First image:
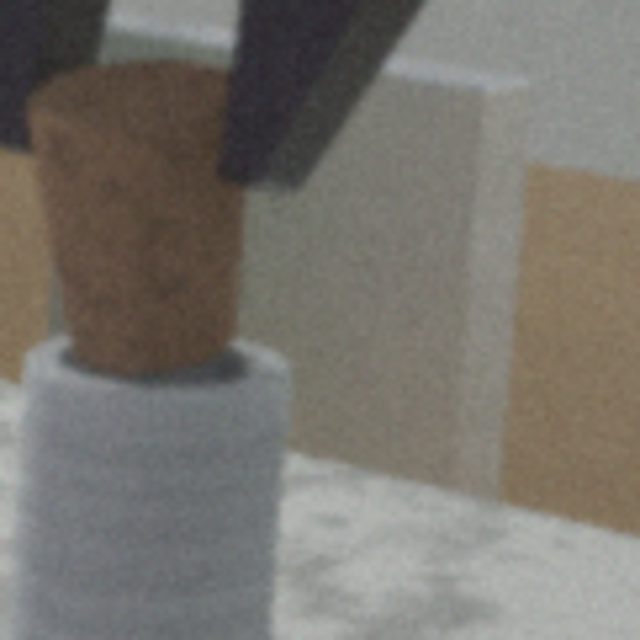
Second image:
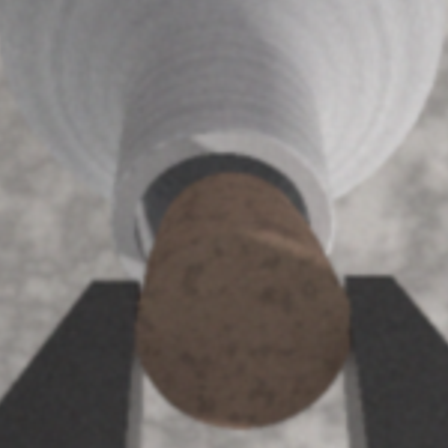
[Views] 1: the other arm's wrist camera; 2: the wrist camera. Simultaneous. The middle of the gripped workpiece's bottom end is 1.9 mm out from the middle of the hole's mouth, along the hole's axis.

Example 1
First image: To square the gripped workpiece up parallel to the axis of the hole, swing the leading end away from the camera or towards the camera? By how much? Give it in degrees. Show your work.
If it were straight, the gripped workpiece would be seen about 76° from end-on
It's seen about 66° from end-on
Its tail end leans 76 - 66 = 10° towards the camera, so its leading end points away from the camera
=> 10 degrees towards
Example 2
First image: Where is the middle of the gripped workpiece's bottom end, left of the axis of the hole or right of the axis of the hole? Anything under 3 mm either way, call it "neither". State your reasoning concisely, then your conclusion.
Leading end at (154, 337), hole at (160, 360)
Gap along the axis ≈ 1.9 mm
Pushed straight in, it lands at (153, 358)
Its miss has a component of 6.9 px left
Scale that way ≈ 10.75 px/mm
Offset = 6.9 / 10.75 = 0.6 mm
=> neither
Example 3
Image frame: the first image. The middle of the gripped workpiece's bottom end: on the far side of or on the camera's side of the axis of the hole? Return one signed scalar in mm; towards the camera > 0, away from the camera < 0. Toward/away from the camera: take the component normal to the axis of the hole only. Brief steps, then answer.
The first image: leading end at (154, 337), hole at (160, 360)
The second image: leading end at (230, 241), hole at (222, 229)
Let g be the gap along the axis, d the offset away from the first image's camera, and s the offset to the right in the first image
s ≈ -0.6 mm
In the first image it looks 2.1 mm out along the axis: 0.97 g + 0.24 d = 2.1
In the second image it looks 1.3 mm out along the axis: 0.54 g + 0.76 d + 0.37 s = 1.3
Solving: g = 2.0 mm, d = 0.6 mm
=> -0.6
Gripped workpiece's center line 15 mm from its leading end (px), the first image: (143, 187)
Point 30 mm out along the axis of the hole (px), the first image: (183, 41)
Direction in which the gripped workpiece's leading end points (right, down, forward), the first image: [0.03, 0.96, 0.27]
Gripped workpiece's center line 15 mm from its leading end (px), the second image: (238, 294)
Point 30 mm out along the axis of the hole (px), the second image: (223, 410)
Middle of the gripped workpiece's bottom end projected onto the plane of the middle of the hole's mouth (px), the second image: (230, 231)
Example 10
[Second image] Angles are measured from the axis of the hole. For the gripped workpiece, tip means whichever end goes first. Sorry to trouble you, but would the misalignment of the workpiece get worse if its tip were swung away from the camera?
Yes
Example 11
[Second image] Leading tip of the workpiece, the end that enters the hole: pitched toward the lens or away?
Away
